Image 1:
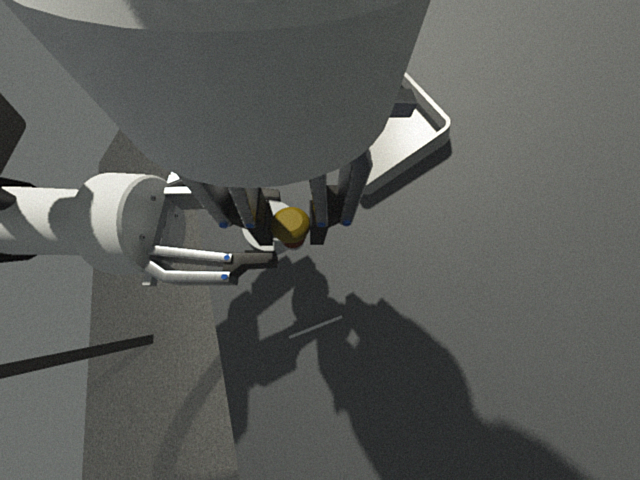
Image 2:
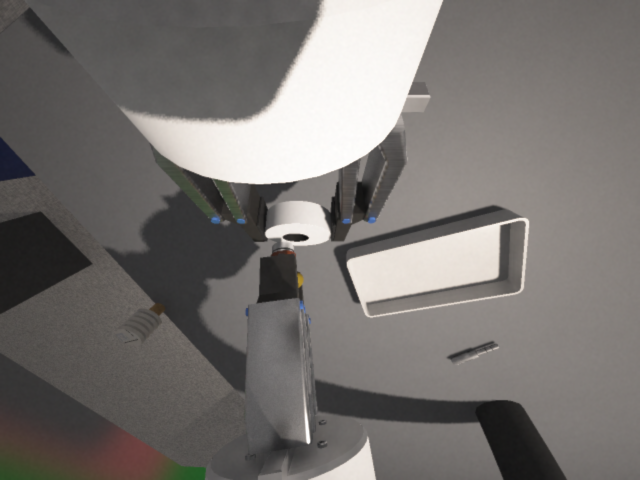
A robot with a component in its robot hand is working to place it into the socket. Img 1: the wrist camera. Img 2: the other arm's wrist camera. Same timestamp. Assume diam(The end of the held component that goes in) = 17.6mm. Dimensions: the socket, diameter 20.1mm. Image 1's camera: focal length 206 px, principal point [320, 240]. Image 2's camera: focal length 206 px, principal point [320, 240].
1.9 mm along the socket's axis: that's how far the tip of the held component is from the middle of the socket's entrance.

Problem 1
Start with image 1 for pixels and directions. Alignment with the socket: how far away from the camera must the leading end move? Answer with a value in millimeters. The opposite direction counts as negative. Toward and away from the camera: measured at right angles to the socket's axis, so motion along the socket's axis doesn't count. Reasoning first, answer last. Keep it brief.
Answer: Image 1: leading end at [293, 241], socket at [275, 227]
Image 2: leading end at [282, 246], socket at [295, 237]
Let g be the gap along the axis, d the offset away from image 1's camera, and s the offset to the right in image 1
s ≈ 17.5 mm
In image 1 it looks -11.3 mm out along the axis: 0.36 g + 0.92 d - 0.12 s = -11.3
In image 2 it looks 7.5 mm out along the axis: 0.95 g - 0.01 d + 0.32 s = 7.5
Solving: g = 1.9 mm, d = -10.7 mm
Answer: 10.7
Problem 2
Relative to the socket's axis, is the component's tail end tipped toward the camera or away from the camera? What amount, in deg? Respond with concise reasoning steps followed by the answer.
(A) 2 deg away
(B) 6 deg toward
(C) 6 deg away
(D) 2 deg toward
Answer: Leading end at [293, 241]
30 mm back along its center line: [290, 224]
If it were straight, that would be at [297, 228]
The difference has a component of 4.0 px away from the camera
At about 1.28 px/mm, that's 4.0 / 1.28 = 3.1 mm
Its tail end leans asin(3.1 / 30) = 6° that way, so its leading end points toward the camera
Answer: C
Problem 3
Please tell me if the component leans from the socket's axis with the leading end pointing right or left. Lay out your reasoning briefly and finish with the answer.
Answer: Leading end at [293, 241]
30 mm back along its center line: [290, 224]
If it were straight, that would be at [297, 228]
The difference has a component of 7.7 px left
At about 1.39 px/mm, that's 7.7 / 1.39 = 5.5 mm
Its tail end leans asin(5.5 / 30) = 11° that way, so its leading end points right
Answer: right
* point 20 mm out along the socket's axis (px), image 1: [275, 218]
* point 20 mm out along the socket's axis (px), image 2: [295, 264]
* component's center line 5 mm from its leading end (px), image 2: [283, 251]
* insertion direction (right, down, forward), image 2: [-0.01, -0.95, 0.31]
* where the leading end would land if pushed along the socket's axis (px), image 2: [283, 244]
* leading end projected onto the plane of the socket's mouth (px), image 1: [293, 242]
